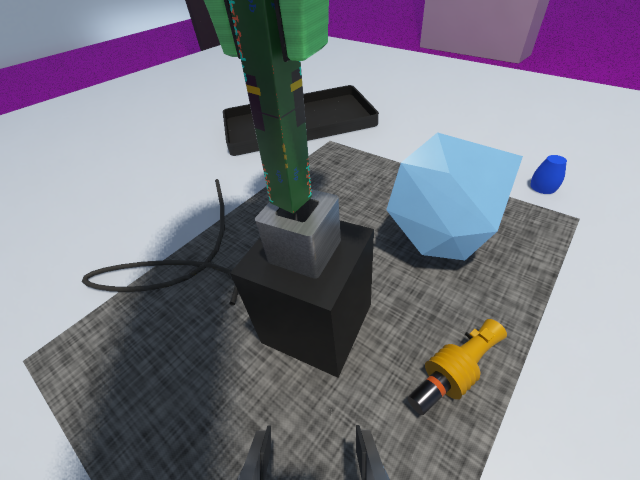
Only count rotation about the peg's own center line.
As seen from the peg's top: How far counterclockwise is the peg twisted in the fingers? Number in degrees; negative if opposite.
-8
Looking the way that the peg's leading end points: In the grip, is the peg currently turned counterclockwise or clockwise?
Clockwise
